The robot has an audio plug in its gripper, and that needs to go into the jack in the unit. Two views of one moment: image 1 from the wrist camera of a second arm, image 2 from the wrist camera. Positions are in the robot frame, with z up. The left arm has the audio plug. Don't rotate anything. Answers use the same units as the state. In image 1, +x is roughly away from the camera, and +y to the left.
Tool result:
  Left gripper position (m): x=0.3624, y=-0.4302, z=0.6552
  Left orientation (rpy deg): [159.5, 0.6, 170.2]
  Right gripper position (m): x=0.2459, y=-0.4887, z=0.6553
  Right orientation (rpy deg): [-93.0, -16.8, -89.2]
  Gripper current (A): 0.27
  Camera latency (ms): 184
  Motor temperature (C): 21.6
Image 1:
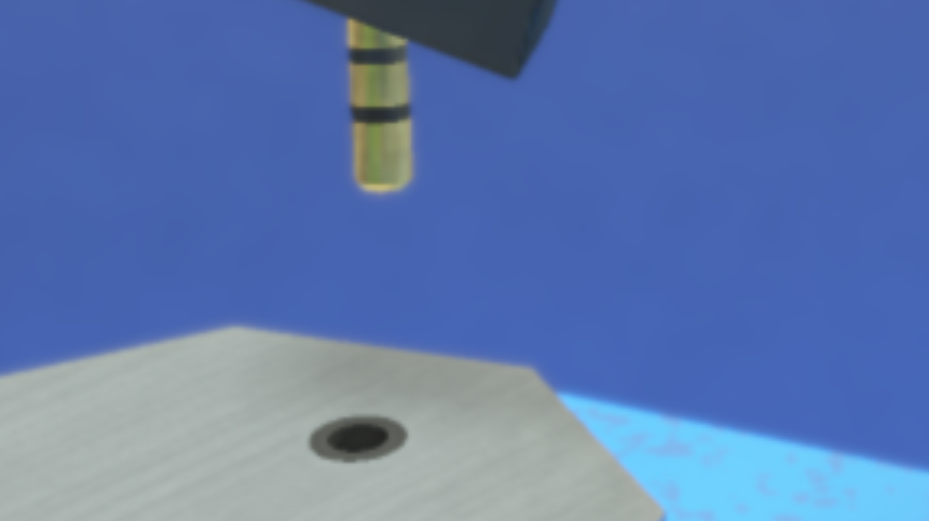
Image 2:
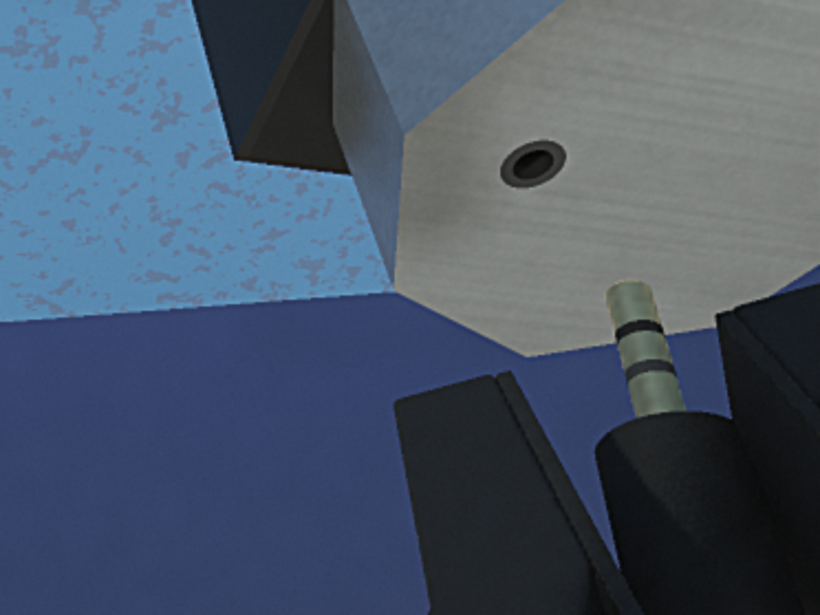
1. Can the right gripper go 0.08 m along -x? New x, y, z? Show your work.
Now at x=0.2459, y=-0.4887, z=0.6553
Move by x=-0.0800, y=0.0000, z=0.0000
x: 0.2459 - 0.0800 = 0.1659
y: -0.4887 + 0.0000 = -0.4887
z: 0.6553 + 0.0000 = 0.6553
Answer: x=0.1659, y=-0.4887, z=0.6553

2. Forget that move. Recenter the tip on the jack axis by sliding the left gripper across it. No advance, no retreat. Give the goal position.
x=0.3642, y=-0.4271, z=0.6552
